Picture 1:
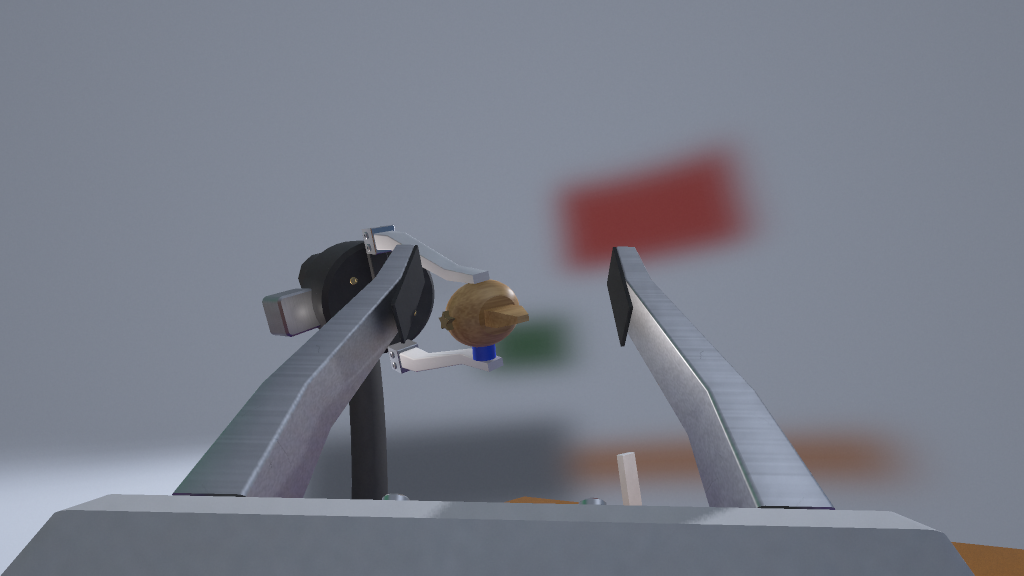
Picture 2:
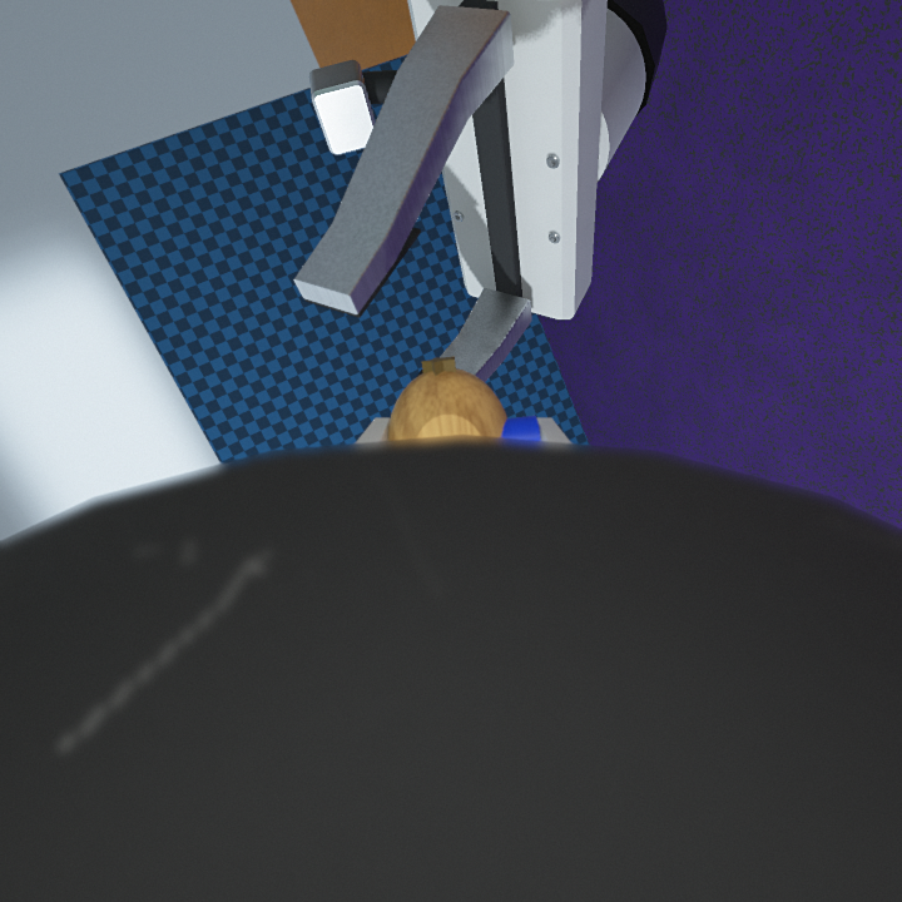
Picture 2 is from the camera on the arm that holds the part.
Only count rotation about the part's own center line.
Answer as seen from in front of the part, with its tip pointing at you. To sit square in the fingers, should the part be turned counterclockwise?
yes
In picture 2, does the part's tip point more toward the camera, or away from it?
away
